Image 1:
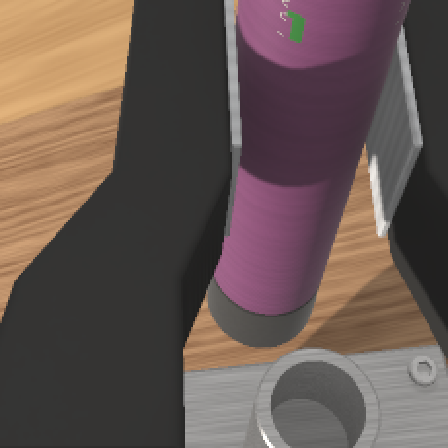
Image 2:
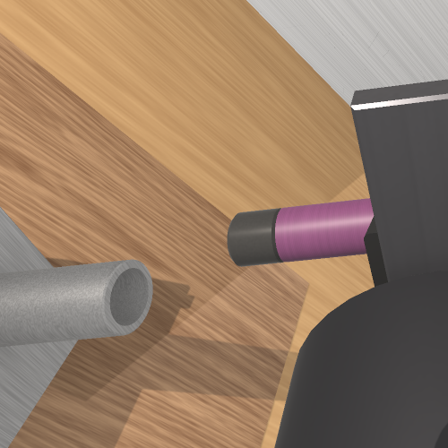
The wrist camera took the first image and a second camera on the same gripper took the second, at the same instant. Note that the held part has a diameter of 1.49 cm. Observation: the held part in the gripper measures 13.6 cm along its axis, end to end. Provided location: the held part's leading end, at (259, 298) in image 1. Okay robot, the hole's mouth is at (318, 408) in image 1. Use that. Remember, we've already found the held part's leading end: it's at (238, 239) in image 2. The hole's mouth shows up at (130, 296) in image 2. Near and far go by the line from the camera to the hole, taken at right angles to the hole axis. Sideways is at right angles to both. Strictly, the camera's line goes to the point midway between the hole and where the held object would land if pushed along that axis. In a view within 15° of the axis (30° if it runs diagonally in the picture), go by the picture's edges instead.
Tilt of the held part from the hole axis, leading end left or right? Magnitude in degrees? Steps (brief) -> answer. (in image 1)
Leading end at (259, 298)
50 mm back along its center line: (296, 119)
If it were straight, that would be at (296, 119)
The difference has a component of 0.0 px right
At about 9.64 px/mm, that's 0.0 / 9.64 = 0.0 mm
Its back end leans asin(0.0 / 50) = 0° that way
Final answer: 0°
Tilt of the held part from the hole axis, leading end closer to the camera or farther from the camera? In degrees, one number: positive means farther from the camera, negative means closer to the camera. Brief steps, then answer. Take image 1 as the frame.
Leading end at (259, 298)
50 mm back along its center line: (296, 119)
If it were straight, that would be at (296, 119)
The difference has a component of 0.0 px closer to the camera
At about 8.21 px/mm, that's 0.0 / 8.21 = 0.0 mm
Its back end leans asin(0.0 / 50) = 0° that way
Final answer: 0
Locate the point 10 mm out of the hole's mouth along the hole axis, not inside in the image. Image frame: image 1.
(325, 389)
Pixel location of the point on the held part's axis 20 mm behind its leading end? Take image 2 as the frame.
(307, 232)
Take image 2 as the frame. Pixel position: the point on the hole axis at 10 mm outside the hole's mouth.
(163, 292)
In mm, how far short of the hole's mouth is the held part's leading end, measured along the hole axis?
33.9 mm
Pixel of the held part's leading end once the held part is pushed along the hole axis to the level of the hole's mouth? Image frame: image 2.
(123, 251)
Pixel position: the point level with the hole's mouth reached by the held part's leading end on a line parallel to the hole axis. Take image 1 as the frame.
(243, 374)
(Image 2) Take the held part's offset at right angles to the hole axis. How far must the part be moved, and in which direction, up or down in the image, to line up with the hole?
12.5 mm down
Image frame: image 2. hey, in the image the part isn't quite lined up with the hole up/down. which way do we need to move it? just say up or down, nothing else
down
